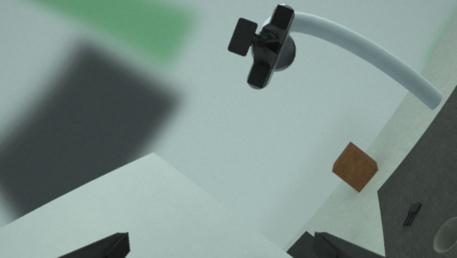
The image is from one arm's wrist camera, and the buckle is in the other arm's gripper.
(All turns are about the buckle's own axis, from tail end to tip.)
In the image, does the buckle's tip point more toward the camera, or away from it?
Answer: Toward
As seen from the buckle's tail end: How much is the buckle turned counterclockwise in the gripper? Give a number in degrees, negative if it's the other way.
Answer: -30
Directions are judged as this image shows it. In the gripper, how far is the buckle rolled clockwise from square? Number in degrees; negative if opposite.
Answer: -30
